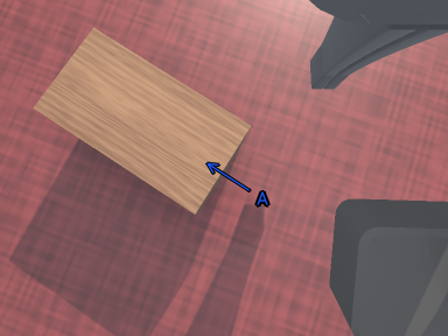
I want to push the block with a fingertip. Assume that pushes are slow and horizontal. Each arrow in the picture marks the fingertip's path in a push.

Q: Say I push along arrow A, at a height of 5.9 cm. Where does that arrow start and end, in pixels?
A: From (249, 190) to (207, 163)

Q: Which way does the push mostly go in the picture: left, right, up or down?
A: left

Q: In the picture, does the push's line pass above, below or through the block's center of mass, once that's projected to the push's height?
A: Through it

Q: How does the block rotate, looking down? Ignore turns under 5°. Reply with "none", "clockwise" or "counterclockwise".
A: none
